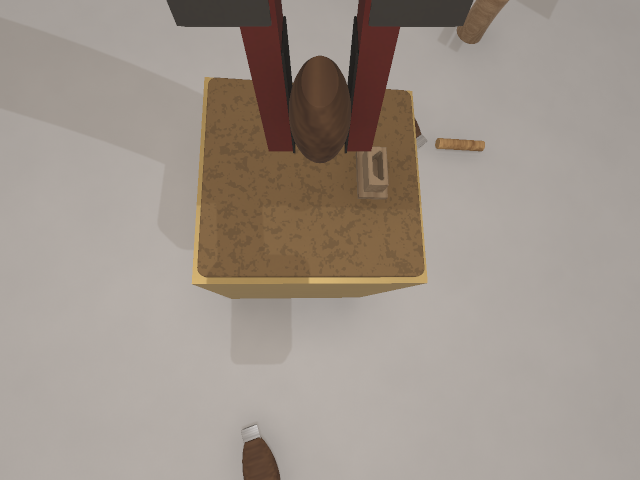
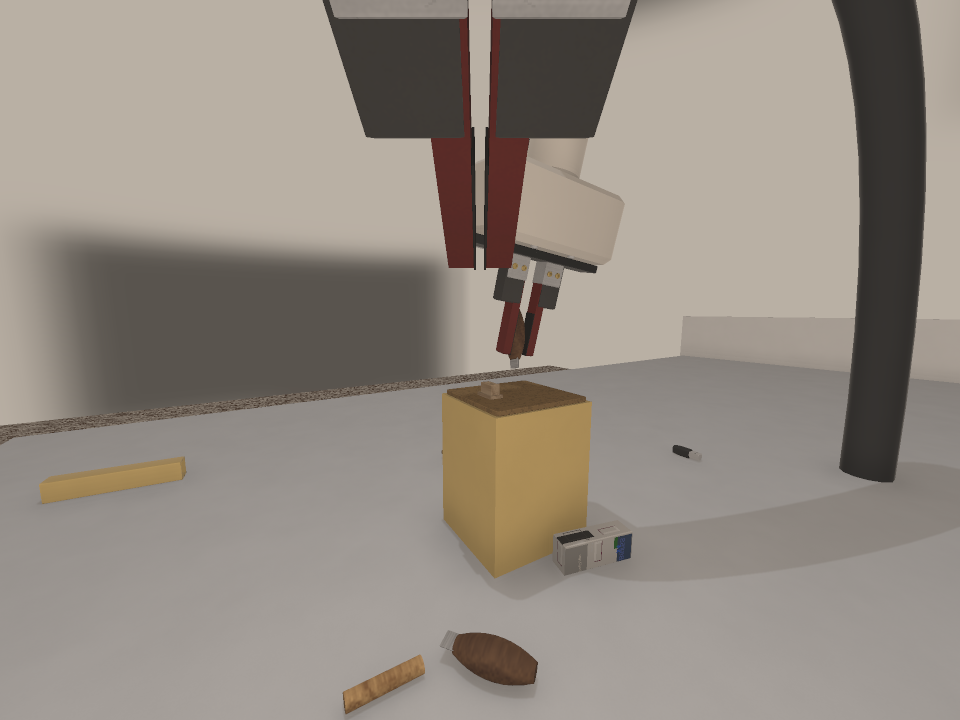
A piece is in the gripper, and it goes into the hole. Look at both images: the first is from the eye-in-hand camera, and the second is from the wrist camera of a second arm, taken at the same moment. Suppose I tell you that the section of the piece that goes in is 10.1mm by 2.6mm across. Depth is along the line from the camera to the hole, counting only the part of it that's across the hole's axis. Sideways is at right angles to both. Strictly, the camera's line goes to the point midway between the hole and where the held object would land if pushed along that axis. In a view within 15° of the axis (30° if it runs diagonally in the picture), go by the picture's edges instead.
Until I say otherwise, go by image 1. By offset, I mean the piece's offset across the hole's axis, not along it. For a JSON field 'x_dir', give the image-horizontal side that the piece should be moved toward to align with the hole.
right
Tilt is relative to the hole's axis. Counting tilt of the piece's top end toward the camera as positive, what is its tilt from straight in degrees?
16°
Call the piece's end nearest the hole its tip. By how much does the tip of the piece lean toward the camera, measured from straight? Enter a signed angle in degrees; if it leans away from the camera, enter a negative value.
-16°
